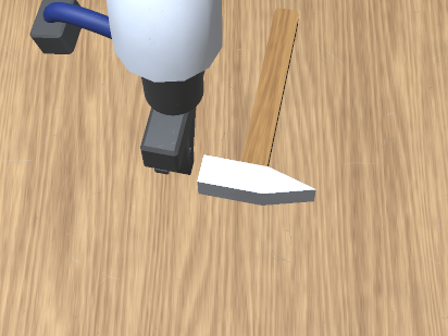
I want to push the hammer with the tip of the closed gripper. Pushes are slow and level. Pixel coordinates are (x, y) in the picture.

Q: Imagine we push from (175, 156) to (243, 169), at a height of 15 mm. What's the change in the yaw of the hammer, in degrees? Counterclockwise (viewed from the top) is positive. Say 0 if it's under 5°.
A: 0
